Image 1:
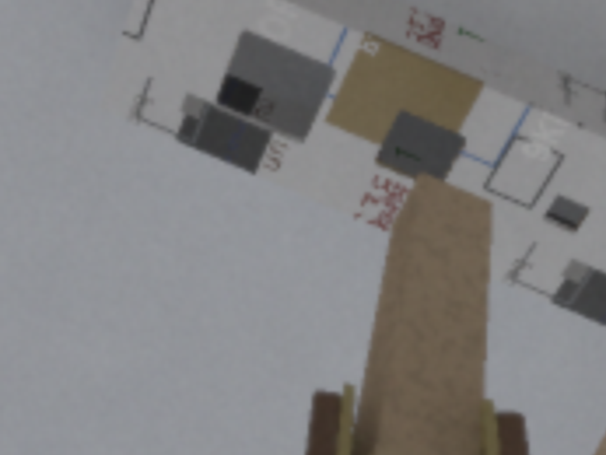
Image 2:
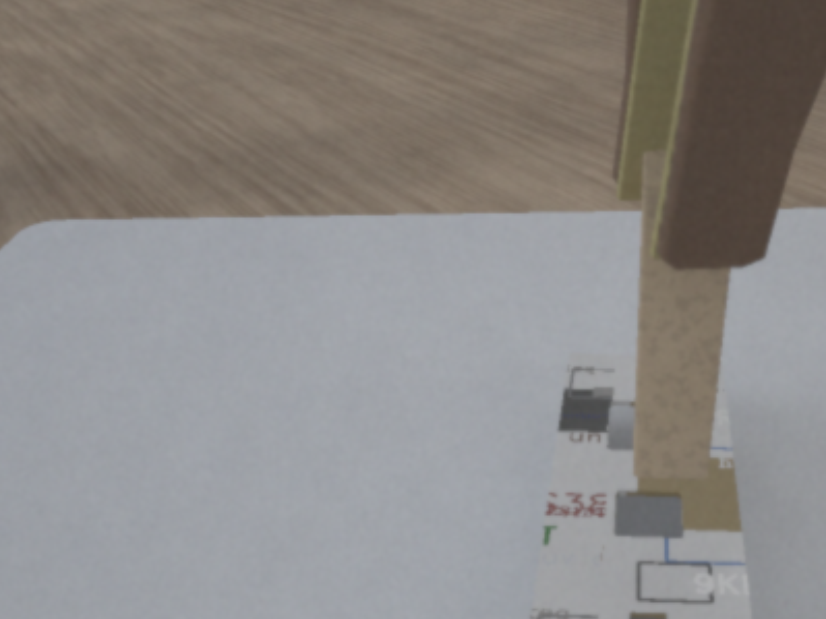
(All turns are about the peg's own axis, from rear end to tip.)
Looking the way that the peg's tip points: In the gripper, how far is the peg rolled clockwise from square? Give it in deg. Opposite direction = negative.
17.5
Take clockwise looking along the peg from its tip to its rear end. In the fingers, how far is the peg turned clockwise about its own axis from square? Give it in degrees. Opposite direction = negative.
-17.5
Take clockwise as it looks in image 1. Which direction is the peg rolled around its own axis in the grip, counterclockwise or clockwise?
clockwise
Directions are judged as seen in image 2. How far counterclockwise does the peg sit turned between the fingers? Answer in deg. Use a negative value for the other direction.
-17.5
